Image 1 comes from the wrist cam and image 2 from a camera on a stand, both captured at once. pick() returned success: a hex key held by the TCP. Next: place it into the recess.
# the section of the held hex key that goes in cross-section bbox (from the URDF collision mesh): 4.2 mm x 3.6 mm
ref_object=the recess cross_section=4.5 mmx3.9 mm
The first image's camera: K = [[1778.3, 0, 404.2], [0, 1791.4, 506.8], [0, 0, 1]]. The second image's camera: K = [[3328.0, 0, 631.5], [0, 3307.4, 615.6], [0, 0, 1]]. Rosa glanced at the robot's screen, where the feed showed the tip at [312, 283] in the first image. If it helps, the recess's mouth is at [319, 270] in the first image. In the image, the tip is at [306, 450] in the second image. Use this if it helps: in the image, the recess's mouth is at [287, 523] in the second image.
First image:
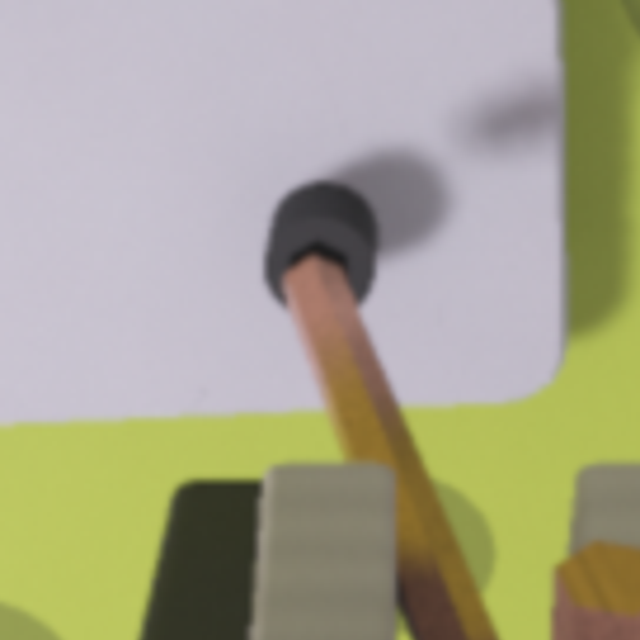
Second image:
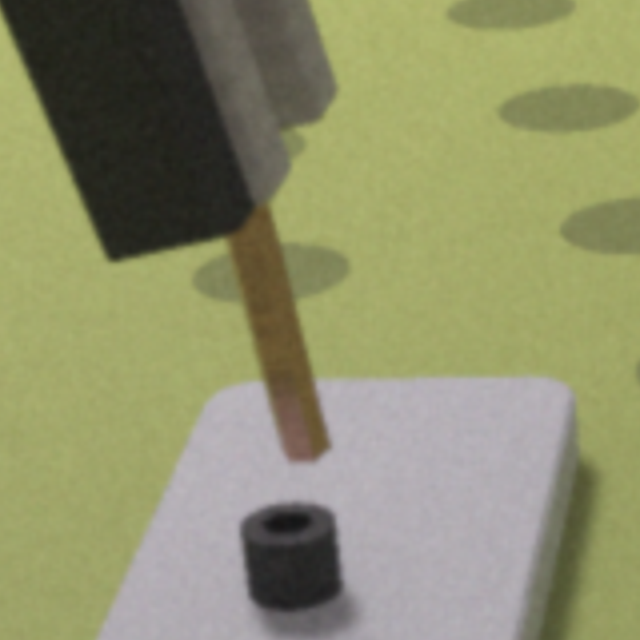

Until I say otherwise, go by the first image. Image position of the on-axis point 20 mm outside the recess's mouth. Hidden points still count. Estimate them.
[298, 424]
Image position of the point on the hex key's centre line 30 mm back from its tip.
[426, 568]
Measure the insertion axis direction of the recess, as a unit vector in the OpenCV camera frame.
[0.02, -0.56, 0.83]
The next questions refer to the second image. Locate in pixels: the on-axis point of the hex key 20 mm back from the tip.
[254, 248]
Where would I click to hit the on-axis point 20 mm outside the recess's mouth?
[260, 293]
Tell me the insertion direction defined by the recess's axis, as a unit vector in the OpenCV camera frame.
[0.06, 0.88, 0.47]
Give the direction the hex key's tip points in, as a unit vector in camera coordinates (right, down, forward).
[0.13, 0.73, 0.67]
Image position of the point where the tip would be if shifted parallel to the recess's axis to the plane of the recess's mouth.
[315, 523]
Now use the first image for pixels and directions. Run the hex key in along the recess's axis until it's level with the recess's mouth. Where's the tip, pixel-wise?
[318, 239]
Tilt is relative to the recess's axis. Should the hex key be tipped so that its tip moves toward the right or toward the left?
Its tip should move toward the right.
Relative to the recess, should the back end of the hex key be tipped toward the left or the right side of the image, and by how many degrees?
Toward the left side, 15 degrees
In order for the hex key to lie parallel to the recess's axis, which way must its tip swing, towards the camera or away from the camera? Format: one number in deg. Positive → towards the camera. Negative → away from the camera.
0
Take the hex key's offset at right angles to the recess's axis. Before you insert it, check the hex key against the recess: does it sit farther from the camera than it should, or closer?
Closer
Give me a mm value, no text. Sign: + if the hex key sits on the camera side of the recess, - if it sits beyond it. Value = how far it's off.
2
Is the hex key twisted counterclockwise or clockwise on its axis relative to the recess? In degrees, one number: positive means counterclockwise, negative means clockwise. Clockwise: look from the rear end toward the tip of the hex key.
-3
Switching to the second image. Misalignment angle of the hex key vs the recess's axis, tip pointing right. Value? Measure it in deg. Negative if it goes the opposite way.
6
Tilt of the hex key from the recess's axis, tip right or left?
right
